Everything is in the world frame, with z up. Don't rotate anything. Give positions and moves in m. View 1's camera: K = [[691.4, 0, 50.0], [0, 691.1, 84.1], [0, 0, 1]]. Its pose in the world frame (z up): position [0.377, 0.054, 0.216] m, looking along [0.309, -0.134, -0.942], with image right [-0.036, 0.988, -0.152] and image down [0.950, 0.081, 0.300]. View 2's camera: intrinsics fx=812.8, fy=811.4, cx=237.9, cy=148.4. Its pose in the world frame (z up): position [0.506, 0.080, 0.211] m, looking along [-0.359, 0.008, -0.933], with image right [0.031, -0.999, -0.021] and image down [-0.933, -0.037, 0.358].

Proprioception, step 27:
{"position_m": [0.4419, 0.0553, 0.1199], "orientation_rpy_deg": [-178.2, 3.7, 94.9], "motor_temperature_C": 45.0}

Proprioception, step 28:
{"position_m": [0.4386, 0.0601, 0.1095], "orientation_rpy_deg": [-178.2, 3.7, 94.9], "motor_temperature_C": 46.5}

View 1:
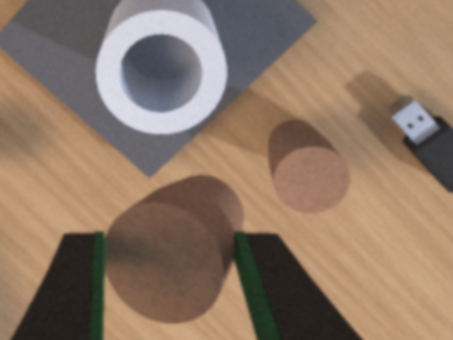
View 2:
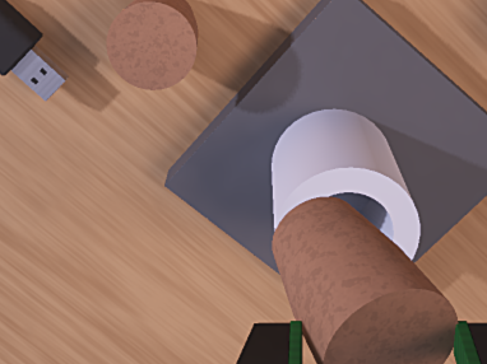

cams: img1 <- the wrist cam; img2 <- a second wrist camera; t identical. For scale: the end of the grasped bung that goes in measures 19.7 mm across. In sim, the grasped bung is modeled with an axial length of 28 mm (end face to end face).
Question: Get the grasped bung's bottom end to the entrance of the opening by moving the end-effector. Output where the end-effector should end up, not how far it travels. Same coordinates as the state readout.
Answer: [0.4209, 0.0497, 0.0732]

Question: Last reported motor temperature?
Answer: 46.5 C
